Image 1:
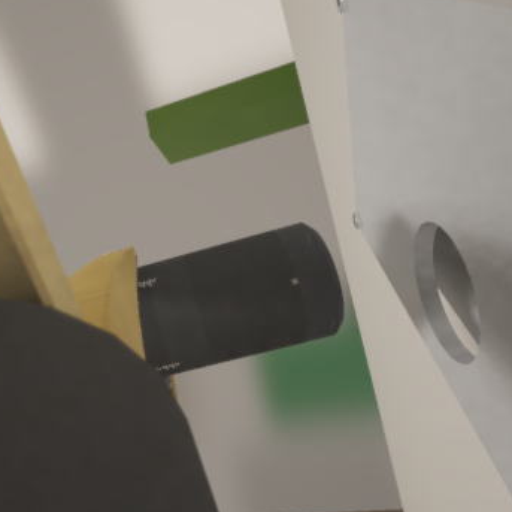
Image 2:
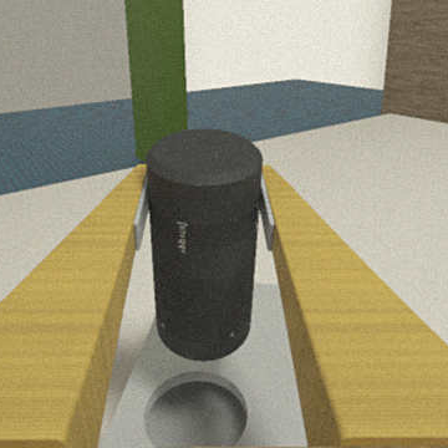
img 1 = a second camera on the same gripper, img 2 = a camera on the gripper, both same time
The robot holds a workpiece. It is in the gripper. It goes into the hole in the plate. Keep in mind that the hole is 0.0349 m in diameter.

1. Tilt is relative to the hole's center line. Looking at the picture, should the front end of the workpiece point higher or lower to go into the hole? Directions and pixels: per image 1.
lower

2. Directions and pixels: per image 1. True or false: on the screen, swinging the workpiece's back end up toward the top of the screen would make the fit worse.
False

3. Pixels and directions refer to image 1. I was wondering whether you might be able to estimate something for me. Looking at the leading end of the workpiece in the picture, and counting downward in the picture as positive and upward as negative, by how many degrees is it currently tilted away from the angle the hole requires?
-4°

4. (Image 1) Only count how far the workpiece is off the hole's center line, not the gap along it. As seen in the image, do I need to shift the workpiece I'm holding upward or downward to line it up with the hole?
downward

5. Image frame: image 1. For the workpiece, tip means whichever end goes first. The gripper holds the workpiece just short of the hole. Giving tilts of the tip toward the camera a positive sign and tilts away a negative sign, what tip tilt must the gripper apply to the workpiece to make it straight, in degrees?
+9°

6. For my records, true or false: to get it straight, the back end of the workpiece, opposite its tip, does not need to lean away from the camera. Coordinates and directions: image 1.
False

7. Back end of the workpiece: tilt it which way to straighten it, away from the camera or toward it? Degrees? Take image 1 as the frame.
Away from the camera, 9°

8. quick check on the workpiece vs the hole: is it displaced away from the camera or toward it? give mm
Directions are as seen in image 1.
away from the camera, 9.1 mm
